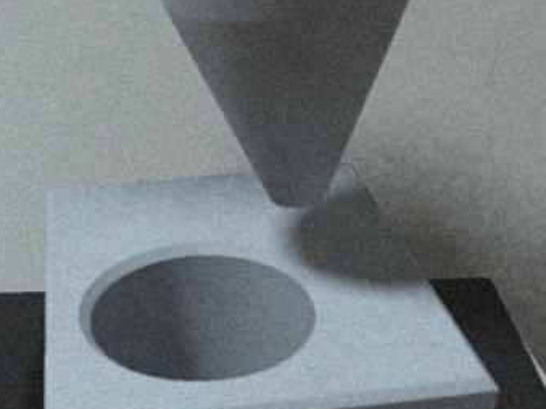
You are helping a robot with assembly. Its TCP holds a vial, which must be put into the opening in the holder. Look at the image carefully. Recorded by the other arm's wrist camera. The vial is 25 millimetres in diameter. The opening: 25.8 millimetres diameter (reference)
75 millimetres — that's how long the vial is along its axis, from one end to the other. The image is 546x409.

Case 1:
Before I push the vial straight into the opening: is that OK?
Not yet. Tilt the vial's rear end 5° right, pivoting on its tip. Shift the vial 11 mm left and 8 mm closer to the camera. Then guide it straight in.
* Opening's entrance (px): [202, 304]
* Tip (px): [297, 195]
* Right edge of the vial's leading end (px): [325, 193]
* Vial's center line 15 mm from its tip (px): [291, 59]
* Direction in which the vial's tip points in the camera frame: [0.11, 0.78, 0.62]
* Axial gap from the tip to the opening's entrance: 9 mm
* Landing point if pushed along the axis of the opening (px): [294, 268]
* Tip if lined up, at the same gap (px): [199, 229]
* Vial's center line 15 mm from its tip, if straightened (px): [303, 59]
